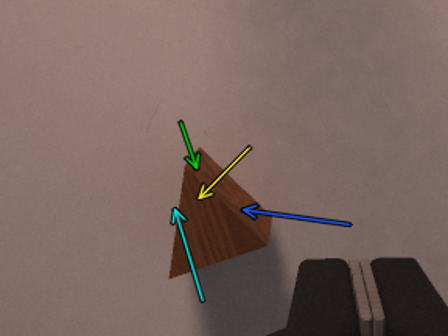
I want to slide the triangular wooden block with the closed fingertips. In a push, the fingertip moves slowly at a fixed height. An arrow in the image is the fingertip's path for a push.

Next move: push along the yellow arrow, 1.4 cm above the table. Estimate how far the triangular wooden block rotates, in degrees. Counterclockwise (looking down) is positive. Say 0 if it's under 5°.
45
